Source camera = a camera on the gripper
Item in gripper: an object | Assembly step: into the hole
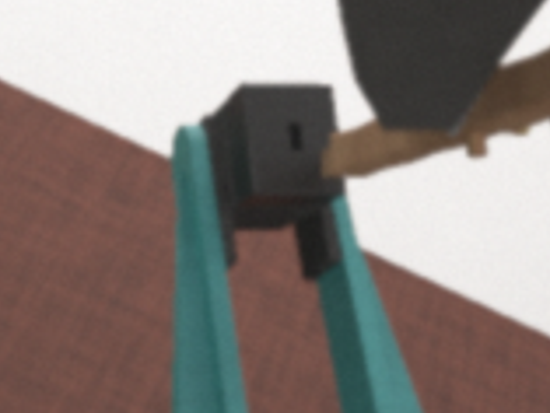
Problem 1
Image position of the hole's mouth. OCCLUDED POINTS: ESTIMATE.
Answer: (295,136)
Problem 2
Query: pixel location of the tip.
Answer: (326,164)
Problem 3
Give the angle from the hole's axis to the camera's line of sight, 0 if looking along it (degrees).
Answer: 30°
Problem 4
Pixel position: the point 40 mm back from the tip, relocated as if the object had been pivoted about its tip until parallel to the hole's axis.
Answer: (508,45)
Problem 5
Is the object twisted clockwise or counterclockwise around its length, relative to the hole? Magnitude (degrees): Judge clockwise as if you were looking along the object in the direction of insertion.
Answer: Hard to tell from this view: probably between 10° clockwise and 23° counterclockwise. I'd look again from closer, or from another side.
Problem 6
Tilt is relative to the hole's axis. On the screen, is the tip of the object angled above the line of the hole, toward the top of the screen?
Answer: Yes
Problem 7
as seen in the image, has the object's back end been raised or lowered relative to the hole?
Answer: it's been lowered.
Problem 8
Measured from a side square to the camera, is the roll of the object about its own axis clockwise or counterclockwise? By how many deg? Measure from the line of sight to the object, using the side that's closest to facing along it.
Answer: Unclear from this view: somewhere between 44° clockwise and 10° clockwise. A closer look or another angle would help.
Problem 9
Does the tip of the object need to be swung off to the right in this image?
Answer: Yes.
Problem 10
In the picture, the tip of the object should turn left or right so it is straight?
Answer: right
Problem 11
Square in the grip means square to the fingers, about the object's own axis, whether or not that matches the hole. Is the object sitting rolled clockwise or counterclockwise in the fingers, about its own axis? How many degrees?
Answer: Hard to tell from this view: probably between 29° clockwise and 4° counterclockwise. A closer look or another angle would help.
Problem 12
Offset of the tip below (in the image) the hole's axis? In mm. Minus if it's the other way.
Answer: 4.1
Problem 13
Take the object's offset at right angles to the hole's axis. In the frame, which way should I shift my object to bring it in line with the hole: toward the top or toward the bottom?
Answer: top
